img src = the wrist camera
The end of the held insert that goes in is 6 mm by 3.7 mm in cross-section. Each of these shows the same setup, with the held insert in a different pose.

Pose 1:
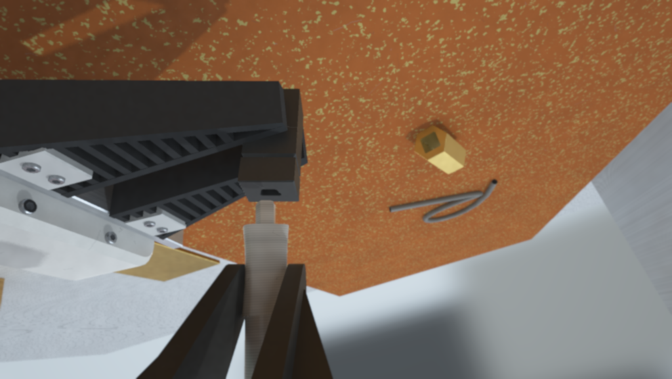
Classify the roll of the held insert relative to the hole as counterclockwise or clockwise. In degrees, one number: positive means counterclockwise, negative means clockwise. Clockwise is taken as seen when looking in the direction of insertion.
-18

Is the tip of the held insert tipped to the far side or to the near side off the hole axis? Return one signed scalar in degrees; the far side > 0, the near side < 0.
-7
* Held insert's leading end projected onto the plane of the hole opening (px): (267, 186)

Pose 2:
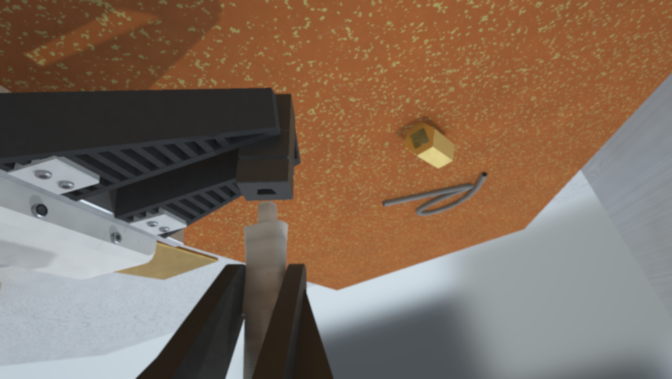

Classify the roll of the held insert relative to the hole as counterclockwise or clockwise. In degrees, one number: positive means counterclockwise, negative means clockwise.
18
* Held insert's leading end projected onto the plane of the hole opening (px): (267, 178)

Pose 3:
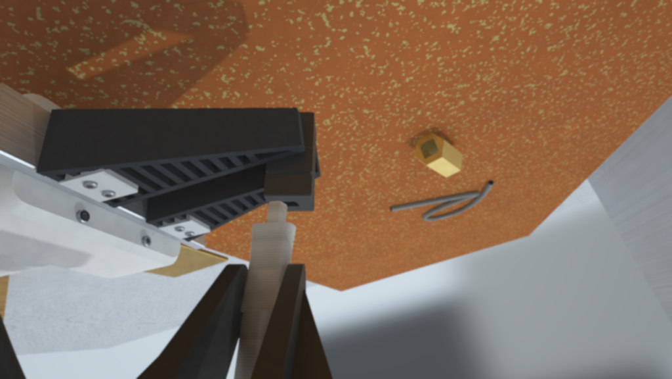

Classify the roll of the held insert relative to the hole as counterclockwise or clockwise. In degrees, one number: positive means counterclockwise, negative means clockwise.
14

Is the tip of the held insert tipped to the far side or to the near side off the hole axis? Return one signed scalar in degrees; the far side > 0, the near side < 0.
-1
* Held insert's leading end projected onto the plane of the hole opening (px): (278, 177)

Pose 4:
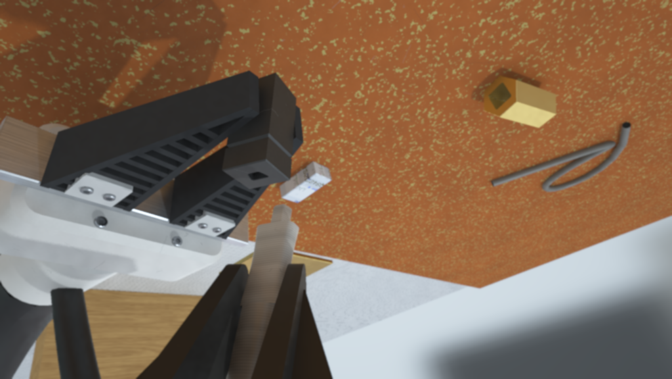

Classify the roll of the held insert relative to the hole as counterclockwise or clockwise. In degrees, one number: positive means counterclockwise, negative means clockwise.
0

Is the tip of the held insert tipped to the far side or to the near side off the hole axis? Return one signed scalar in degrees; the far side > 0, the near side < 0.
8
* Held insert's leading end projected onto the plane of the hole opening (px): (284, 175)

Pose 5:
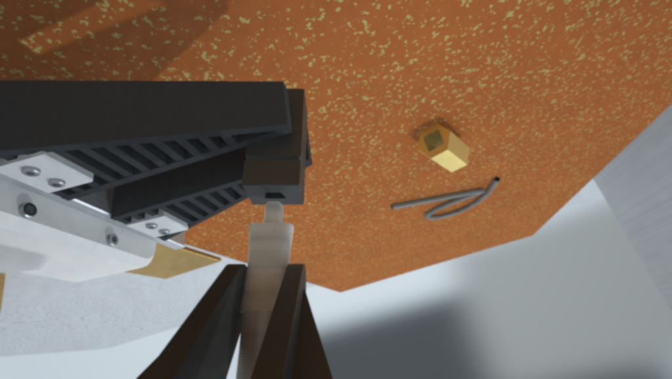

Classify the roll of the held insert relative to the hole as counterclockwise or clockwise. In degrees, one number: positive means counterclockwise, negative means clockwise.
0

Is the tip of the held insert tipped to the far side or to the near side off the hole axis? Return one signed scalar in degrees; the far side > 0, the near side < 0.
0
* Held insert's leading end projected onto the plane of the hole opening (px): (274, 195)

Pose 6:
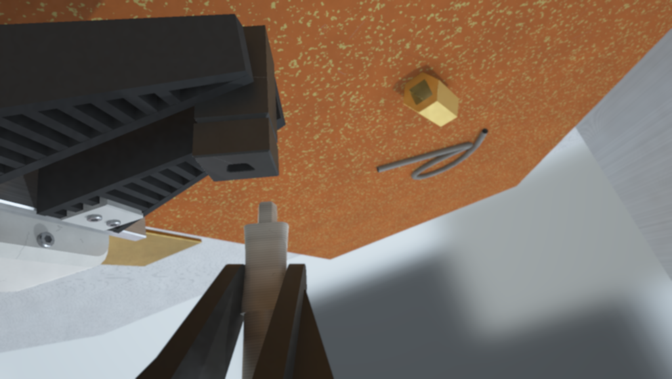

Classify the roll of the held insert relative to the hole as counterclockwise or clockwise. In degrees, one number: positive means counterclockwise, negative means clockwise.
0

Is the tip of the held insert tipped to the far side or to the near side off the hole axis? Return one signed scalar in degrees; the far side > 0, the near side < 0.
5
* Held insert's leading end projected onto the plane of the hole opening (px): (266, 202)

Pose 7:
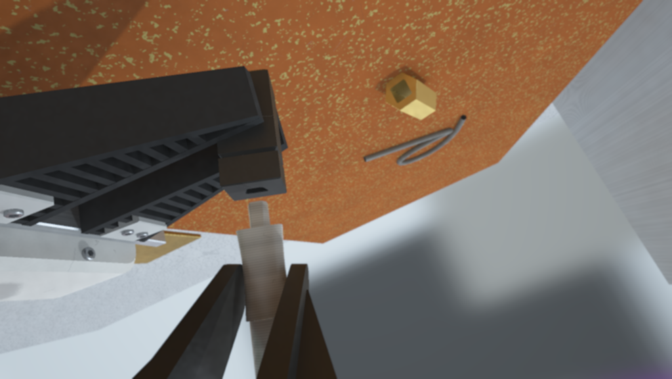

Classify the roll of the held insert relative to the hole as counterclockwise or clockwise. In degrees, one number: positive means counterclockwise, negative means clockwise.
1

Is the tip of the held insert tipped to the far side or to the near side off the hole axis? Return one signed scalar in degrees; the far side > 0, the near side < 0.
-7
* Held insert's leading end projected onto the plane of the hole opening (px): (255, 188)

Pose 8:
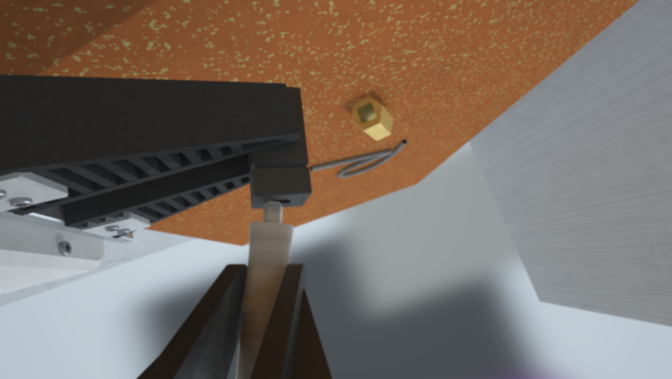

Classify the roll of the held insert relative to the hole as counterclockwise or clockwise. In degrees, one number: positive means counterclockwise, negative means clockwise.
0

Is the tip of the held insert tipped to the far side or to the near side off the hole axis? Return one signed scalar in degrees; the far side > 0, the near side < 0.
9
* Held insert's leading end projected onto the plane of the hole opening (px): (273, 201)
